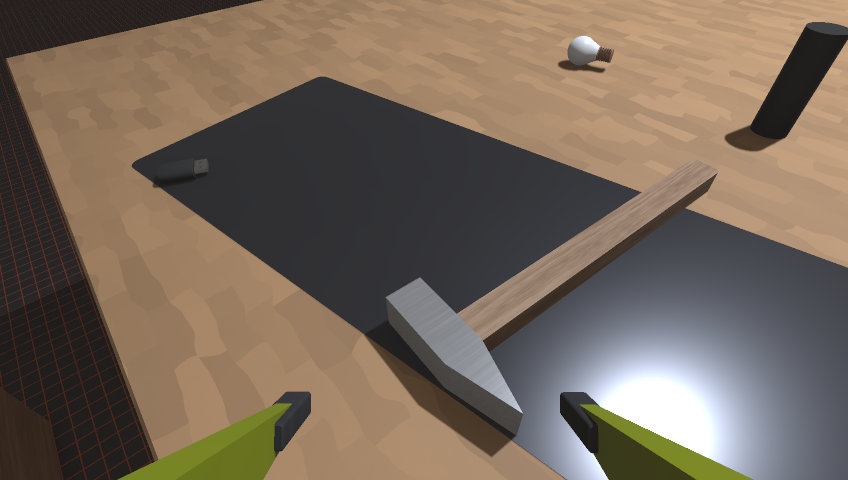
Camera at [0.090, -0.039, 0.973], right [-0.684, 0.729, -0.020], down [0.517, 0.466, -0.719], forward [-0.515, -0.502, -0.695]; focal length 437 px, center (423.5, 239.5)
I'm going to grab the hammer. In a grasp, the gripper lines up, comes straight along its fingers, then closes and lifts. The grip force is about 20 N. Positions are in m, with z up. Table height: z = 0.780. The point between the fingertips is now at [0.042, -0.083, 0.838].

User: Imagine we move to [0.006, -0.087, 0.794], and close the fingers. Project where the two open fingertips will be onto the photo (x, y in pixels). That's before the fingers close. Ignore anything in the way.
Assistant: [392, 385] and [575, 386]

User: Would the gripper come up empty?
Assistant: No
